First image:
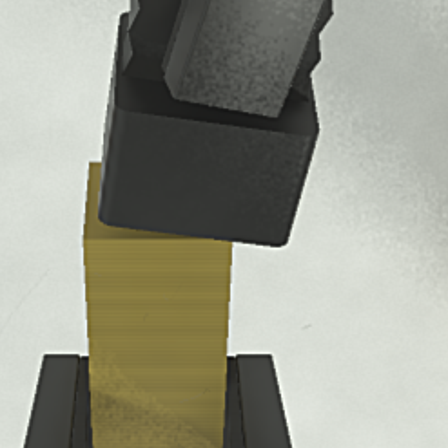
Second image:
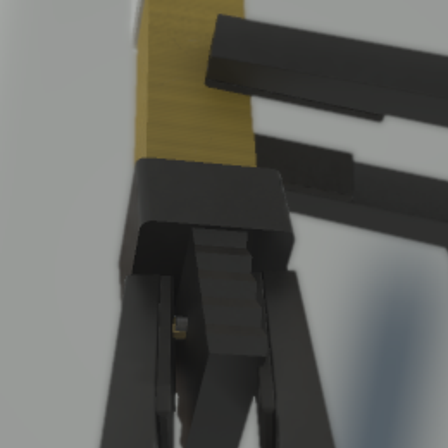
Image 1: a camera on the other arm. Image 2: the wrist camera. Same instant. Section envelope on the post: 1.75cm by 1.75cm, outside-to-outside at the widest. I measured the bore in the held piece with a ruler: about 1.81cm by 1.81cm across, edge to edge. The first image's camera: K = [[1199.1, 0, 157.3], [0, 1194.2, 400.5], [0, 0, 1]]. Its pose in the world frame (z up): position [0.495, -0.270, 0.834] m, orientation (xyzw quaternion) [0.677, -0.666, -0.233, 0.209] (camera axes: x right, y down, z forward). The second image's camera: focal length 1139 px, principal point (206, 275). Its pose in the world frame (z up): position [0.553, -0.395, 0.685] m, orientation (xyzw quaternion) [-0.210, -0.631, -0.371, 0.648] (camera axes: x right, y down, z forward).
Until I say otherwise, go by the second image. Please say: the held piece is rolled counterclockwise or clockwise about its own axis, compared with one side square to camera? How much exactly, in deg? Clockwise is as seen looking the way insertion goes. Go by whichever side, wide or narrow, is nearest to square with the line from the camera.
clockwise, 16 deg
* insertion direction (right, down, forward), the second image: [-0.02, -0.76, 0.65]
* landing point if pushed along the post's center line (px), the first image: (192, 198)
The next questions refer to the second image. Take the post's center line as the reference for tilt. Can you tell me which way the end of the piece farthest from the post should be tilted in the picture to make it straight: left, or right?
Left
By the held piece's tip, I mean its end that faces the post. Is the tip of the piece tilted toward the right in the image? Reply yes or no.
no
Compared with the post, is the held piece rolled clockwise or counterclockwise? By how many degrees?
0 deg
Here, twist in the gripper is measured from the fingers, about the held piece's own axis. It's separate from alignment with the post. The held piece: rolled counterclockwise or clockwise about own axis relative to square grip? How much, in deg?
clockwise, 12 deg
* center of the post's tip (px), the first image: (157, 199)
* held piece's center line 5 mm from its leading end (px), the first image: (199, 148)
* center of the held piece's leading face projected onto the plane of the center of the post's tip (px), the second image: (197, 209)
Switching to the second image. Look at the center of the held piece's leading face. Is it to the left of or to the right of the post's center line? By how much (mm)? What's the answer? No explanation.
right, 1 mm
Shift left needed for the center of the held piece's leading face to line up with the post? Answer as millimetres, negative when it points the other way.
1
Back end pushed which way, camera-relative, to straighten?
Away from the camera.
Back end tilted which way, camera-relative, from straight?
Toward the camera.
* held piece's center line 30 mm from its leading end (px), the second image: (216, 358)
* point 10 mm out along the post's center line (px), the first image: (157, 125)
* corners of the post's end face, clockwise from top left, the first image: (88, 161), (226, 161), (233, 239), (82, 239)
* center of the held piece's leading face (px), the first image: (192, 183)
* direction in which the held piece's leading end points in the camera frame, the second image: [-0.09, -0.66, 0.74]
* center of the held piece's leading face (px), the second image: (197, 220)
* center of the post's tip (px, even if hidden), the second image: (192, 227)
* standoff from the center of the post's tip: 2 mm
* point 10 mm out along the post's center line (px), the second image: (193, 275)
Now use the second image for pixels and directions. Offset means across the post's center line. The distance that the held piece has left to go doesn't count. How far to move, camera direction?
4 mm away from the camera.
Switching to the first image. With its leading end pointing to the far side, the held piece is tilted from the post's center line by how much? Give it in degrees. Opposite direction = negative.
3
